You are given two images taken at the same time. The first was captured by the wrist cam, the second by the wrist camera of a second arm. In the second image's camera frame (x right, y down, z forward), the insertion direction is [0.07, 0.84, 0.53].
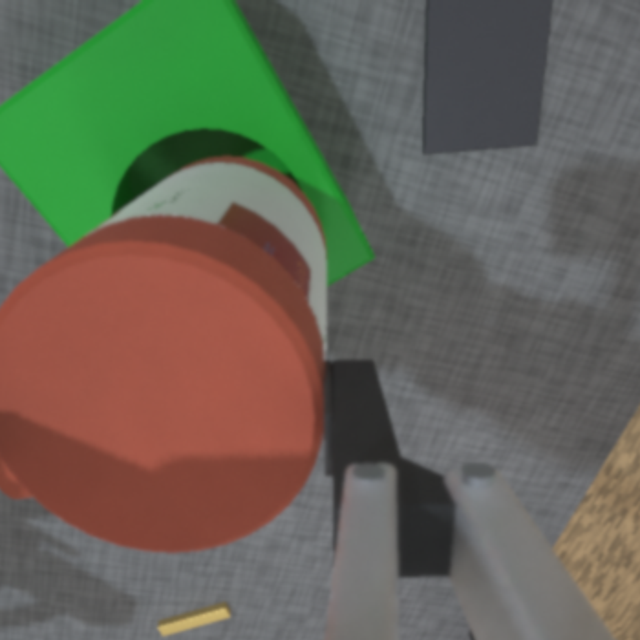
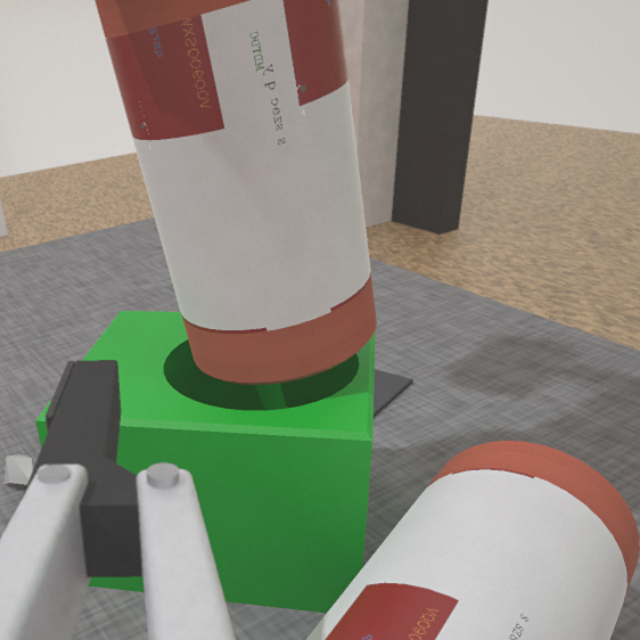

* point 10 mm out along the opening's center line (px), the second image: [259, 336]
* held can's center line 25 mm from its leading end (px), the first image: [224, 273]
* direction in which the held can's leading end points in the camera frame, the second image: [0.24, 0.82, 0.52]
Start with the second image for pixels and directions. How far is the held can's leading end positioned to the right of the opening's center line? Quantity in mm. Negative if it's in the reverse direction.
8.6
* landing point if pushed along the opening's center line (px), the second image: [283, 358]
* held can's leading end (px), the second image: [283, 340]
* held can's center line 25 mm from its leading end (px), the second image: [270, 275]
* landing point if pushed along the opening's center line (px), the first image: [233, 247]
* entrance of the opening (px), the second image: [259, 361]
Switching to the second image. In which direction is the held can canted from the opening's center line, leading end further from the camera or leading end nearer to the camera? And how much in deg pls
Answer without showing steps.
1.1° further
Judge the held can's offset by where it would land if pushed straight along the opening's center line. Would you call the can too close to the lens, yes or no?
No
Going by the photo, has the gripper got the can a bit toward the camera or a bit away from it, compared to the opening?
A bit away from the camera, 2.1 mm.
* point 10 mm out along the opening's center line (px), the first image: [212, 243]
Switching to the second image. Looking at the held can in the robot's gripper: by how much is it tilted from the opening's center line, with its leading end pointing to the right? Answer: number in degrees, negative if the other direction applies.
10.0
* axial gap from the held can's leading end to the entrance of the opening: 7.3 mm
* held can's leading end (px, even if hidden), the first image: [234, 254]
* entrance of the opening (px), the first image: [213, 233]
